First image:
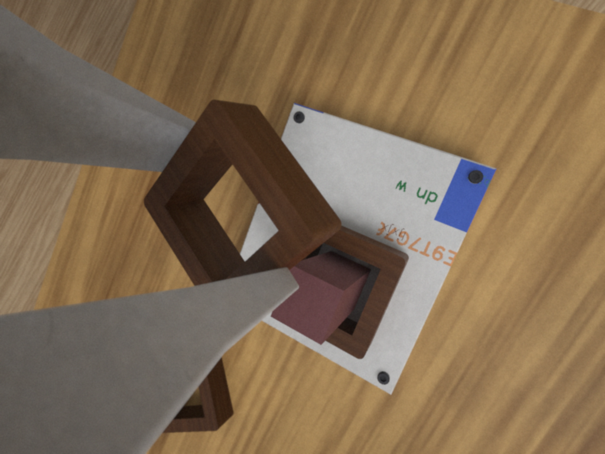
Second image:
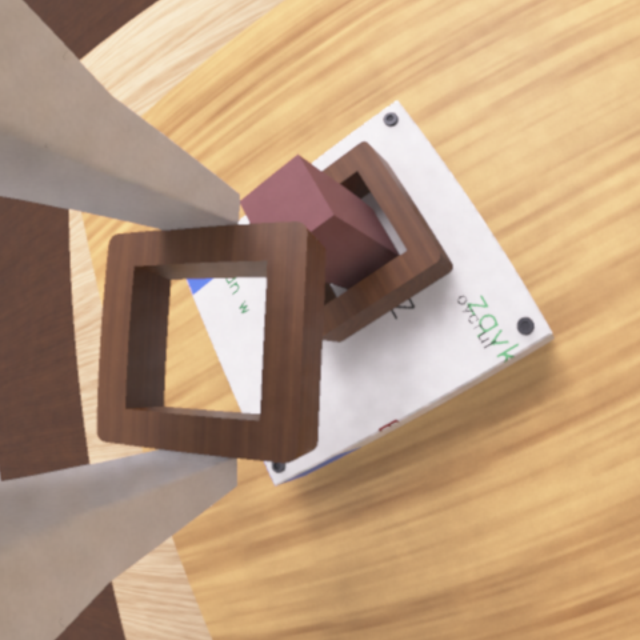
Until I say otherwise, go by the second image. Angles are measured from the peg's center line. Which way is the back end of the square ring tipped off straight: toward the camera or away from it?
The back end is tipped toward the camera.

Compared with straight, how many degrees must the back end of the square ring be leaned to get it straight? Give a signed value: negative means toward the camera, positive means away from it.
+12.9°

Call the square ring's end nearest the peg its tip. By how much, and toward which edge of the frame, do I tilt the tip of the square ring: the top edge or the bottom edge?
5.3° toward the top edge

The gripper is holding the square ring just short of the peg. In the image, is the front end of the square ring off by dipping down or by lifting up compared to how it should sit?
down

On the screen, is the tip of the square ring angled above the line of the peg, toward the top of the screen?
No

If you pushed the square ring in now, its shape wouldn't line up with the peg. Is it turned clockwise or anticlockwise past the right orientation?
It's turned clockwise past it.

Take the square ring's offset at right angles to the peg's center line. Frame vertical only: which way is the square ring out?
Toward the bottom
